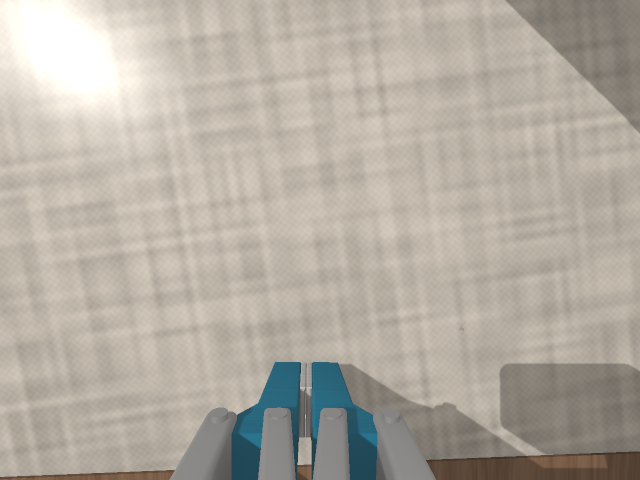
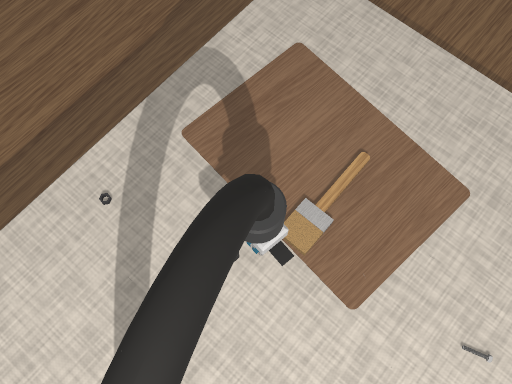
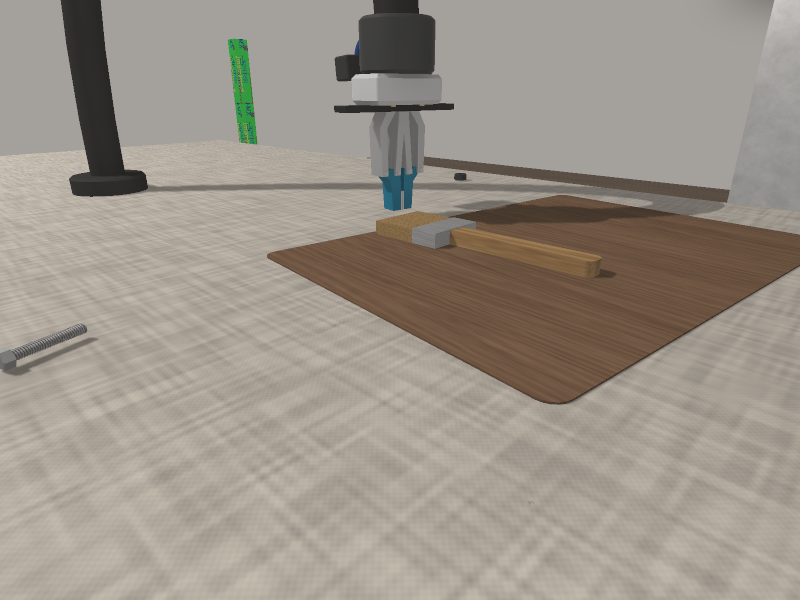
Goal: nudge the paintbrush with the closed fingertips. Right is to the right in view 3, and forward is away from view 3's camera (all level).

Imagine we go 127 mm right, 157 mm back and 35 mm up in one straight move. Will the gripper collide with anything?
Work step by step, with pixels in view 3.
Path of the gripper's tip: [397, 208] to [569, 205]
Height above the table: 8 mm to 43 mm
Nothing is in the way.
Answer: No.
